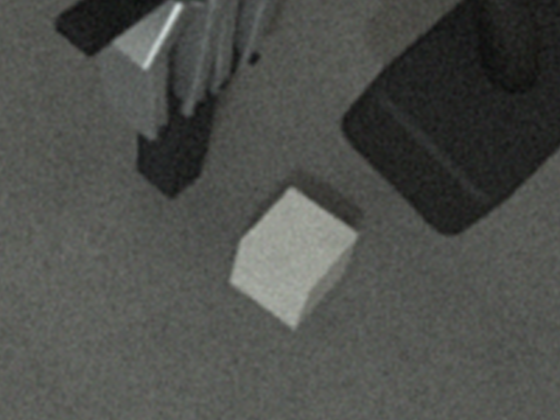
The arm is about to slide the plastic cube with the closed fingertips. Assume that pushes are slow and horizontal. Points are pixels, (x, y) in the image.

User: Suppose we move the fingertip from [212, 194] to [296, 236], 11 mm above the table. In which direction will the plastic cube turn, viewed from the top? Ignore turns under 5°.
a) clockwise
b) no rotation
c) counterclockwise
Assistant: a

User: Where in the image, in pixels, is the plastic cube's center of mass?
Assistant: [292, 258]

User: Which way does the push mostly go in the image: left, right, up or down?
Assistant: right
